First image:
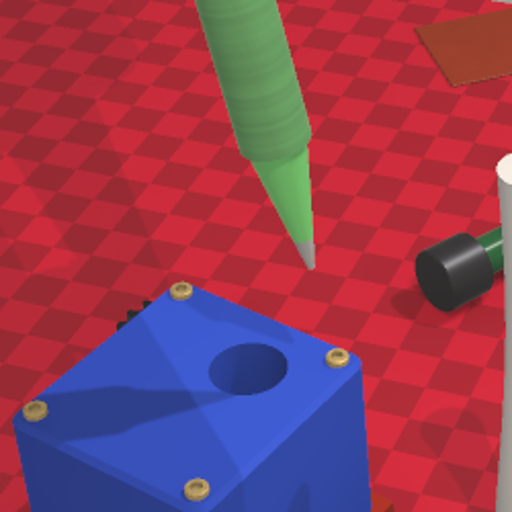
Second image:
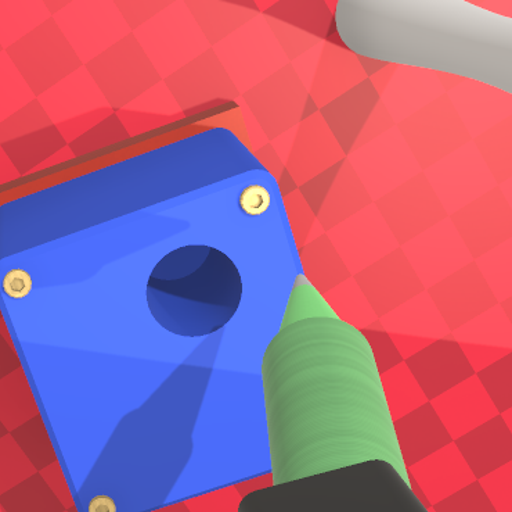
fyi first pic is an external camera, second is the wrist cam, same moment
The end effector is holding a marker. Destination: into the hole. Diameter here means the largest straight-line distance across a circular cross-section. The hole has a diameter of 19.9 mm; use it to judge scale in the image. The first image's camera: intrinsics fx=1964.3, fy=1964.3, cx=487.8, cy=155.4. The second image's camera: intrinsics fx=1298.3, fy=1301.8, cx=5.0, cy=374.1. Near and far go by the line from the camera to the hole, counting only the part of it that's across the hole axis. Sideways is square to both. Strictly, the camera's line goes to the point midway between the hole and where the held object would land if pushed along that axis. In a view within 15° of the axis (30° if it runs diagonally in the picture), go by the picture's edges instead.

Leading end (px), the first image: [311, 267]
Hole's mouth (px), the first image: [248, 368]
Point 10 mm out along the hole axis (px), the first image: [244, 337]
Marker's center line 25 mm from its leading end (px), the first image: [286, 181]
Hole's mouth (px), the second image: [194, 291]
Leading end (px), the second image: [300, 278]
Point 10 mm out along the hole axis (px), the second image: [200, 305]
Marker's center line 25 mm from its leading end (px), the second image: [311, 336]
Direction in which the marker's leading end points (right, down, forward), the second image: [0.13, -0.44, 0.89]
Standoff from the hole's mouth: 34.5 mm
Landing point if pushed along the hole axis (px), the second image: [265, 231]
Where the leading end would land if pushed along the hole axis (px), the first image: [321, 376]

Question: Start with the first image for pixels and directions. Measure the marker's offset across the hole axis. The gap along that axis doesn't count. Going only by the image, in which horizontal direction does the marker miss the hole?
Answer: Rightward

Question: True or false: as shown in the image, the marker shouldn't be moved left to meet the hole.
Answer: False

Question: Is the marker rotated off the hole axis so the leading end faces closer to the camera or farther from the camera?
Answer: Closer

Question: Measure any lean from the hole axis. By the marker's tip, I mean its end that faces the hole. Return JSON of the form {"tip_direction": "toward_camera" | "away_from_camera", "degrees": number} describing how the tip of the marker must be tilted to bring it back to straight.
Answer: {"tip_direction": "away_from_camera", "degrees": 3}

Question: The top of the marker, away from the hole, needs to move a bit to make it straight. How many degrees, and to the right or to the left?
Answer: 9° to the right

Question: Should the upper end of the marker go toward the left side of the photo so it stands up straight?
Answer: No

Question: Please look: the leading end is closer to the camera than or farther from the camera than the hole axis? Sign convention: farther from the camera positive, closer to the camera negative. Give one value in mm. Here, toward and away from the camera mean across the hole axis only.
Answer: -6.2

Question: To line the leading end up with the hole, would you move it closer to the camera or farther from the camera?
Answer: Farther
